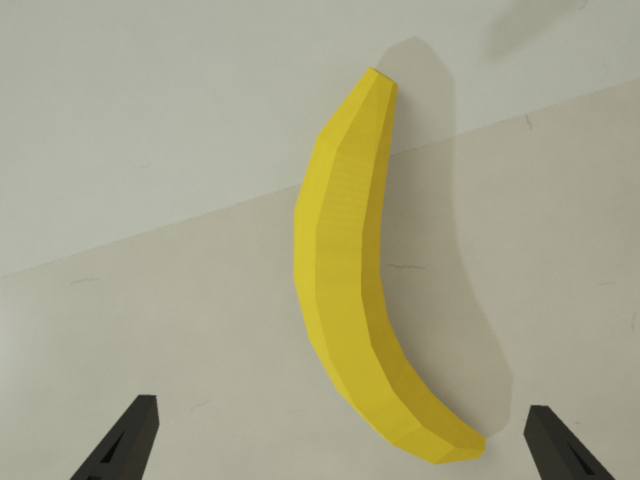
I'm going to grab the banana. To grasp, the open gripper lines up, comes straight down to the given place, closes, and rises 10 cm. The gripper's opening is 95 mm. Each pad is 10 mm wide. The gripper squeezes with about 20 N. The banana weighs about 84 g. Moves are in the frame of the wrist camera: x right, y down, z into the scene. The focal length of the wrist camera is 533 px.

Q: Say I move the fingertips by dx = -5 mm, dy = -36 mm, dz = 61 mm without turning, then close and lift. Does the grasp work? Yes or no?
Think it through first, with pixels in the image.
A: Open fingertips: [194, 261] and [449, 269]
Their height above the table: 7 mm
Way in: clear.
The fingers overlap it by 20 mm from their tips.
Width at the pads: 33 mm
Once gripped, the pads press on it about 10° from head-on.
Weight: about 84 g
Center of mass: [370, 322], 25 mm horizontally from the middle of where it's gripped
The pads can hold that.
Answer: Yes

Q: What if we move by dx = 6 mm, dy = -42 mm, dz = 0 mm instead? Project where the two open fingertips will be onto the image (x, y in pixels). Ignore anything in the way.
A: [183, 245] and [551, 256]

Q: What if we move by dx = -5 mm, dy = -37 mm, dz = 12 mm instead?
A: [154, 264] and [494, 275]

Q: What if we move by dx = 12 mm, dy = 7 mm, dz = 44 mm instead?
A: [232, 389] and [510, 396]

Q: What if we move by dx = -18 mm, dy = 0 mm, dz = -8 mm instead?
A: [74, 420] and [468, 431]

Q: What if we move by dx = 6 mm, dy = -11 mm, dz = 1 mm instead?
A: [183, 363] and [548, 373]

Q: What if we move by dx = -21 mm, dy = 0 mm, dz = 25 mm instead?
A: [112, 383] and [425, 392]

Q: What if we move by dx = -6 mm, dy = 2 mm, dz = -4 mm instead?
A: [130, 423] and [510, 433]

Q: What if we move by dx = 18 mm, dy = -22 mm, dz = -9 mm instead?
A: [223, 331] and [616, 342]
